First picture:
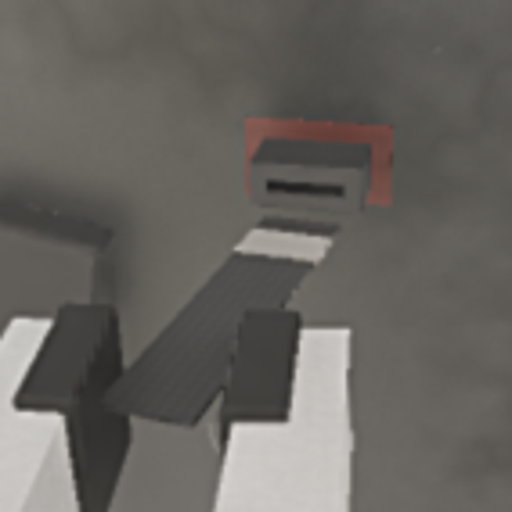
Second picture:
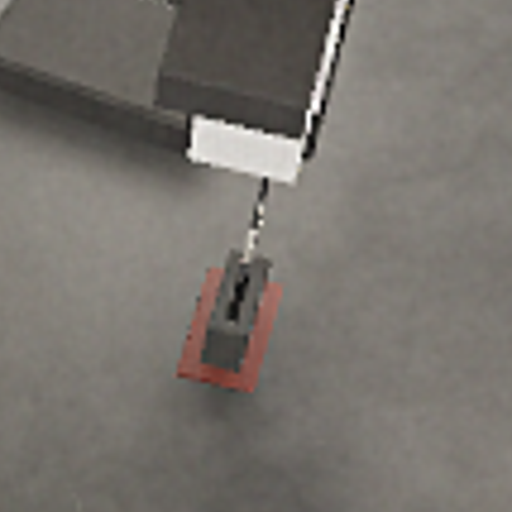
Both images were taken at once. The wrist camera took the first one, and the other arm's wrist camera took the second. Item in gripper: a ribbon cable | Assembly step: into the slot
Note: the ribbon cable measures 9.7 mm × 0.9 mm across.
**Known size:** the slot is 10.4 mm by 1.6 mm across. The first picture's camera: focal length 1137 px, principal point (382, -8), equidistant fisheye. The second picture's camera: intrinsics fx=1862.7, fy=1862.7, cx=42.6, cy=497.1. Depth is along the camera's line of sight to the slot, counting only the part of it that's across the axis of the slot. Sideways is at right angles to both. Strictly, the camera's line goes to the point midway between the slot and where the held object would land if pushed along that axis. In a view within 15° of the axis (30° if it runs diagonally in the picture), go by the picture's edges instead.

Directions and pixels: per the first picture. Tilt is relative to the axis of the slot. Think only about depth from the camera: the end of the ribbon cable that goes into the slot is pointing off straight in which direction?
Toward the camera
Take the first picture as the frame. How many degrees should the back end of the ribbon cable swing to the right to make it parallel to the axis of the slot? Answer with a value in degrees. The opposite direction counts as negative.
8
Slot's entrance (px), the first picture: (305, 189)
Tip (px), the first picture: (302, 223)
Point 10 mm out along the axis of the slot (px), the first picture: (291, 220)
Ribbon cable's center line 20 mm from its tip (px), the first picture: (242, 297)
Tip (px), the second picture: (247, 259)
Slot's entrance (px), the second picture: (239, 292)
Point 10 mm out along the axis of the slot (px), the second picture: (248, 253)
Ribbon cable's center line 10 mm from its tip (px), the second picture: (258, 209)
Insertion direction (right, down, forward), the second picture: [-0.04, 0.46, 0.88]
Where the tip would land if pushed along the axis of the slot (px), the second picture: (237, 300)
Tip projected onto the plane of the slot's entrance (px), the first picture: (316, 189)
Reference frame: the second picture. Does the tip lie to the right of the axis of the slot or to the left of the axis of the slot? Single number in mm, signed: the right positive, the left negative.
0.0
